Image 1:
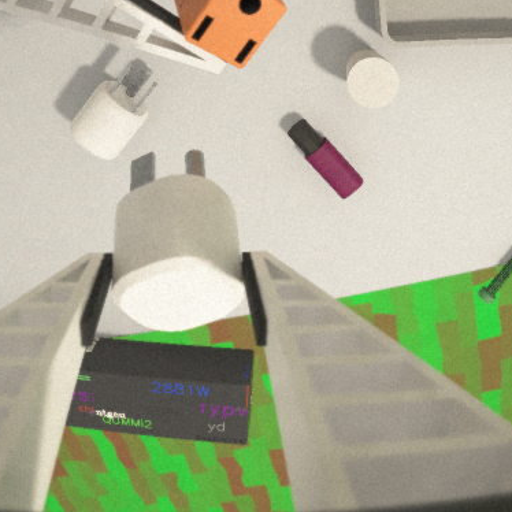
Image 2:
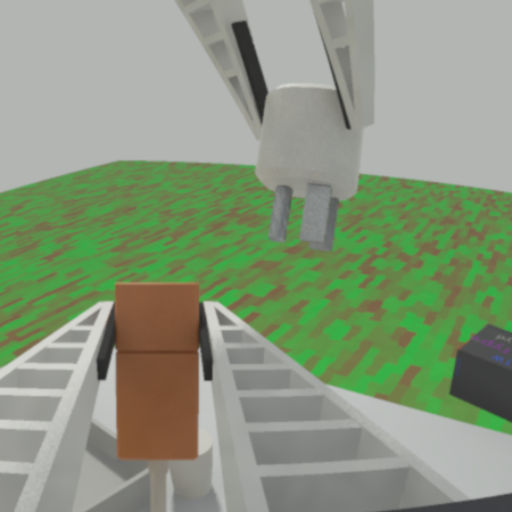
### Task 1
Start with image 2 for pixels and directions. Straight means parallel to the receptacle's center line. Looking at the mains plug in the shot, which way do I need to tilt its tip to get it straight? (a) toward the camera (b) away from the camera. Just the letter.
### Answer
b
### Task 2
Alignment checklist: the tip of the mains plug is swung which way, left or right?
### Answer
left
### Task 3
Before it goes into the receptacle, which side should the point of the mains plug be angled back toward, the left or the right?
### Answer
It should be angled back toward the right.
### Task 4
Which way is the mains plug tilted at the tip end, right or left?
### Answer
Left
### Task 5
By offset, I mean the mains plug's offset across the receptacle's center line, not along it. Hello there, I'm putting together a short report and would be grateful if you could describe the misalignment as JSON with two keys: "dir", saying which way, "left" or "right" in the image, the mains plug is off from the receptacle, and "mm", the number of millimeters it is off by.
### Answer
{"dir": "right", "mm": 36}
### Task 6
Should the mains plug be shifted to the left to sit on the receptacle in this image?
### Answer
Yes
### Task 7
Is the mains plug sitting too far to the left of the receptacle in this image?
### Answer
No
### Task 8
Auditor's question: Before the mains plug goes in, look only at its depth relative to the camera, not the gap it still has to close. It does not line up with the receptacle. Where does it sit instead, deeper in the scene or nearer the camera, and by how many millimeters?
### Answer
Deeper in the scene, 8 mm
